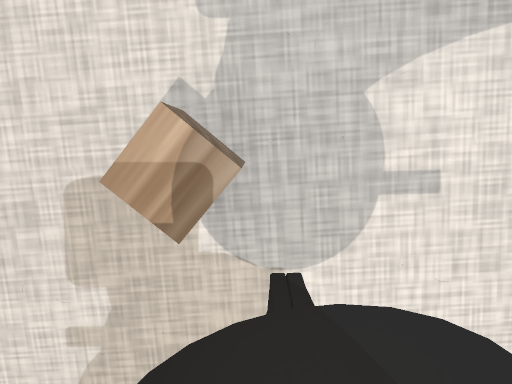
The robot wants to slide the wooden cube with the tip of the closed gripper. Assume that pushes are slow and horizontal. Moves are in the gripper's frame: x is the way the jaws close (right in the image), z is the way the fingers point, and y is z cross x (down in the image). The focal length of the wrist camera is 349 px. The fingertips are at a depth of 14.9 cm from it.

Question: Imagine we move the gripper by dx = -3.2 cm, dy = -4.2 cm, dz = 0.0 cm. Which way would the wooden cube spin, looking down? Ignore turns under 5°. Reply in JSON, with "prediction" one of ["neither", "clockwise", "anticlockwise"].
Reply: {"prediction": "neither"}

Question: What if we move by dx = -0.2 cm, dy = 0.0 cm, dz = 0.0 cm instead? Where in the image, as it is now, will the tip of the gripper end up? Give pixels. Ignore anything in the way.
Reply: [280, 285]
